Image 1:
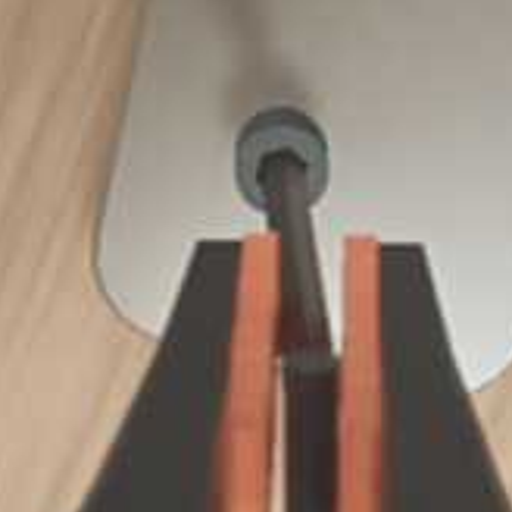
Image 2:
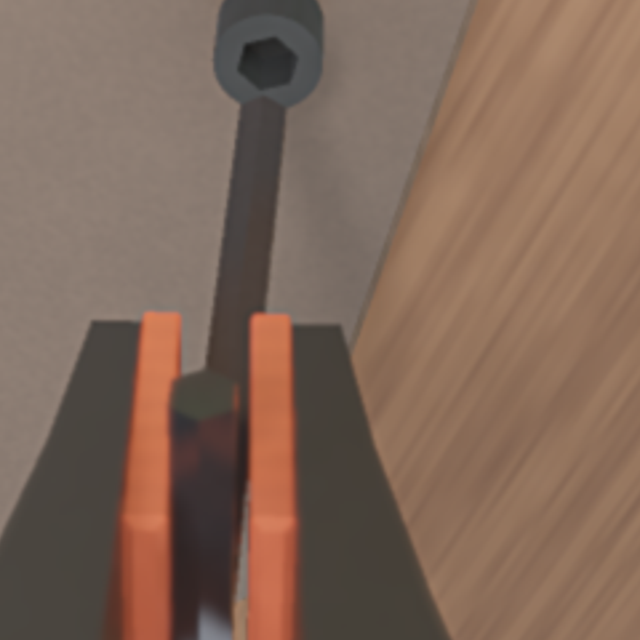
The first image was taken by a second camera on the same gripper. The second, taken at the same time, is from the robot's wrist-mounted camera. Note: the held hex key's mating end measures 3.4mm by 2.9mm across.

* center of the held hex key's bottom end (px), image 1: (283, 181)
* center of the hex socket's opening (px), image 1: (281, 172)
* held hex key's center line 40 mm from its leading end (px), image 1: (311, 385)
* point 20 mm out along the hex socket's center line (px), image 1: (283, 269)
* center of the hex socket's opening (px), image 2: (267, 63)
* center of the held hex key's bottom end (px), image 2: (263, 115)
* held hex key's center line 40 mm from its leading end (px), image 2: (205, 597)
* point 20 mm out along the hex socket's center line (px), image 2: (254, 247)
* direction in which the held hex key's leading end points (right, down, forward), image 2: [0.07, -0.67, 0.73]
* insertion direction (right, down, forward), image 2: [0.04, -0.63, 0.77]
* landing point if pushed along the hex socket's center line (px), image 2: (266, 75)
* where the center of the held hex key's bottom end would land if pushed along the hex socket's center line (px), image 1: (283, 161)
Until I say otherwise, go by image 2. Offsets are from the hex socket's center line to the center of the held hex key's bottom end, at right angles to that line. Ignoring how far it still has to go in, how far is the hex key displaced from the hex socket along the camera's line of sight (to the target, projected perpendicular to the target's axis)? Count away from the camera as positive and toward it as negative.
+0.9 mm
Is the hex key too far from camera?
Yes
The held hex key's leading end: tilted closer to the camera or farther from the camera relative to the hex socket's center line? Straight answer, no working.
closer
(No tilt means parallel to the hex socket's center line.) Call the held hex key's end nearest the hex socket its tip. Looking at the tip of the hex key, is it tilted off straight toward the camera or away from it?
Toward
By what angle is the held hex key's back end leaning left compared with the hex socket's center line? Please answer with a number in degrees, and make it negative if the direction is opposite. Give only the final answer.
1.6
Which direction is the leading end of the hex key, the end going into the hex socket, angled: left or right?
right
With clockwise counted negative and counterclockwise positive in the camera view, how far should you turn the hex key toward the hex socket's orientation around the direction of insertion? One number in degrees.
-12.9°
